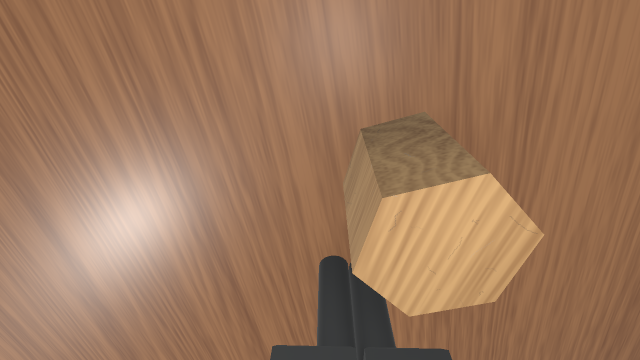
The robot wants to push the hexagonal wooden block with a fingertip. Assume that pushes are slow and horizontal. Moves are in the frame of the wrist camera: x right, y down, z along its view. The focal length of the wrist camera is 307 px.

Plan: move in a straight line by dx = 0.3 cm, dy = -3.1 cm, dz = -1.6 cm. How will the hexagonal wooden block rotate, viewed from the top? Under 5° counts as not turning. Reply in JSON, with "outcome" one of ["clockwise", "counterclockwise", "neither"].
{"outcome": "clockwise"}

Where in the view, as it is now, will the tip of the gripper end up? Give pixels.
(363, 195)

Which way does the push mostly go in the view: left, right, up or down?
up
